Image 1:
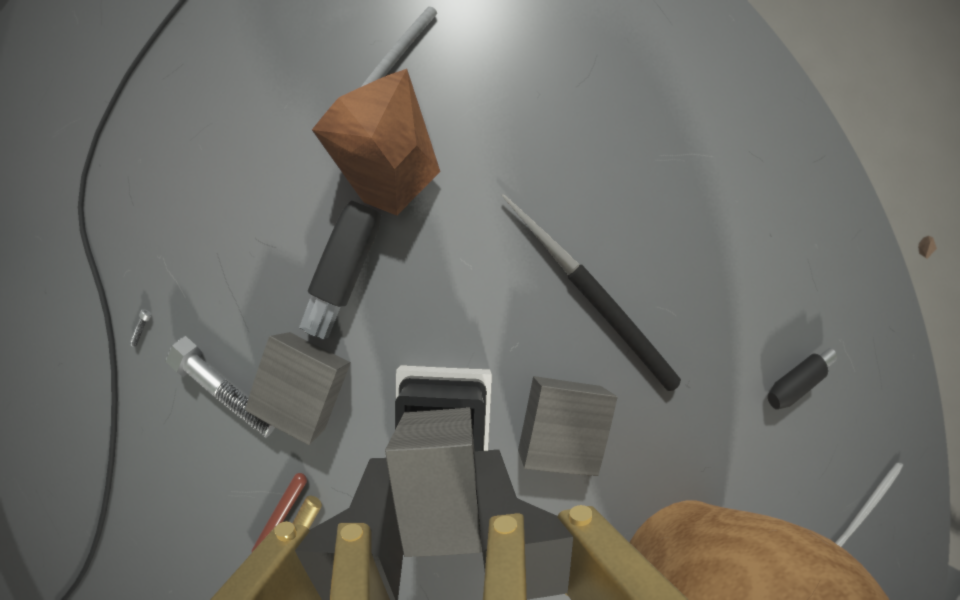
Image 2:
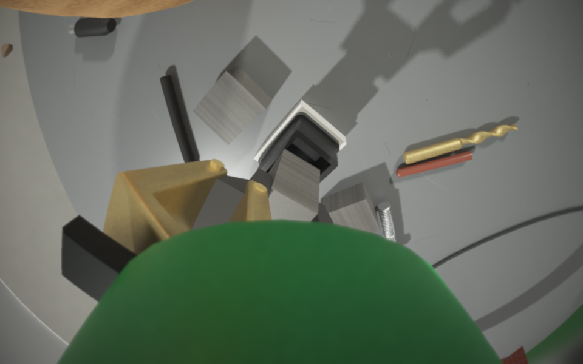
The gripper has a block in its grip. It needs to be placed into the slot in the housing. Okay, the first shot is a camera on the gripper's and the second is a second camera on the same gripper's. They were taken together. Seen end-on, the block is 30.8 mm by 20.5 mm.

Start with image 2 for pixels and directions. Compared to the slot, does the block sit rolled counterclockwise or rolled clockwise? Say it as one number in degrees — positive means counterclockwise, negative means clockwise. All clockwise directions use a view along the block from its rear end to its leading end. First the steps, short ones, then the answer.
Across its leading end, its midline runs from [269, 171] to [303, 190]
Matched to the slot, that would run from [270, 169] to [301, 192]
So it's rolled about 8° counterclockwise
=> 8

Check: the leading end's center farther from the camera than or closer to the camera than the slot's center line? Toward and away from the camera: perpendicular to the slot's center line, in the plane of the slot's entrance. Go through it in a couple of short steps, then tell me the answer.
Image 2: leading end at [286, 181], slot at [294, 171]
Image 1: leading end at [442, 455], slot at [438, 454]
Let g be the gap along the axis, d the offset away from image 2's camera, and s the offset to the right in image 2
s ≈ -2.9 mm
In image 2 it looks 5.5 mm out along the axis: 0.51 g + 0.86 d + 0.02 s = 5.5
In image 1 it looks 0.3 mm out along the axis: 0.37 g - 0.76 d + 0.54 s = 0.3
Solving: g = 8.3 mm, d = 1.6 mm
=> farther

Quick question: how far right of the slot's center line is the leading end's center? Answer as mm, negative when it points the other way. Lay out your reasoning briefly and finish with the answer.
Leading end at [286, 181], slot at [294, 171]
Gap along the axis ≈ 8.2 mm
Pushed straight in, it lands at [288, 173]
Its miss has a component of 5.3 px left
Scale that way ≈ 1.86 px/mm
Offset = 5.3 / 1.86 = 2.8 mm
=> -2.8
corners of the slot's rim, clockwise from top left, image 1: [404, 405], [474, 408], [470, 498], [404, 495]
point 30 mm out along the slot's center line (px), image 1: [431, 492]
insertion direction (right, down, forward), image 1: [-0.04, 0.00, 1.00]
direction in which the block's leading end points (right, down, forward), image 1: [-0.04, 0.00, 1.00]
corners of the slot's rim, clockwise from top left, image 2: [297, 137], [331, 164], [291, 202], [259, 178]
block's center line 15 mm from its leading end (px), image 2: [282, 198]
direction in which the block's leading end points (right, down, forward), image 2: [0.11, -0.53, 0.84]
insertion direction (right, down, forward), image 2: [0.11, -0.53, 0.84]
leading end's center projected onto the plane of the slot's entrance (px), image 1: [443, 447]
